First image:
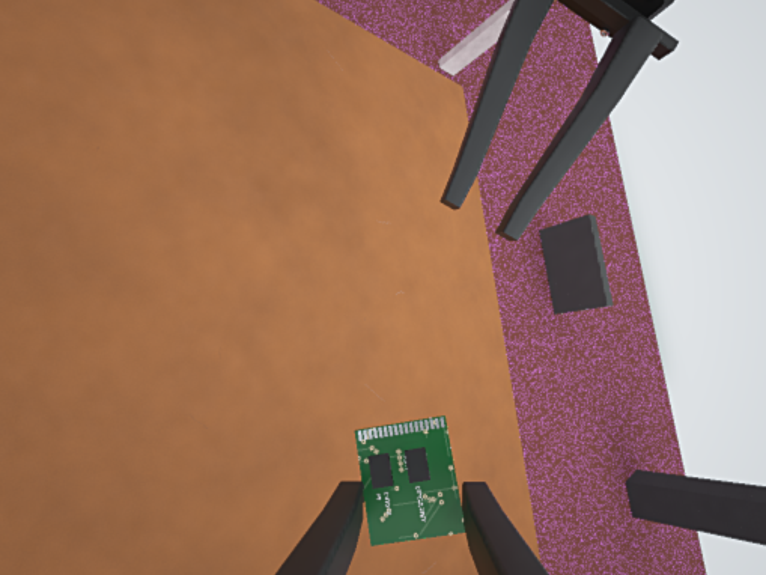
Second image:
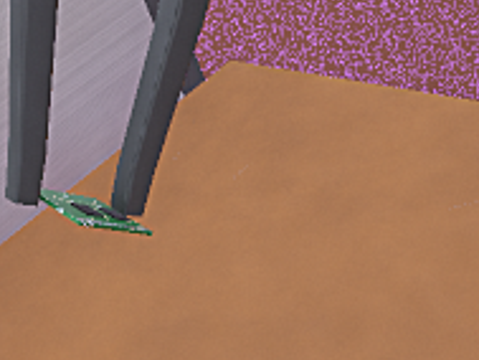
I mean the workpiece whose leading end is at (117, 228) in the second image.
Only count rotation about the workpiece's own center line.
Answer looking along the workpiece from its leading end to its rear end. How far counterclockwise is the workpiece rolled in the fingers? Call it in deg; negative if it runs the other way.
-5
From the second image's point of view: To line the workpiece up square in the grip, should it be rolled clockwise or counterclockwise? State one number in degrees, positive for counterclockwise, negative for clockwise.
5
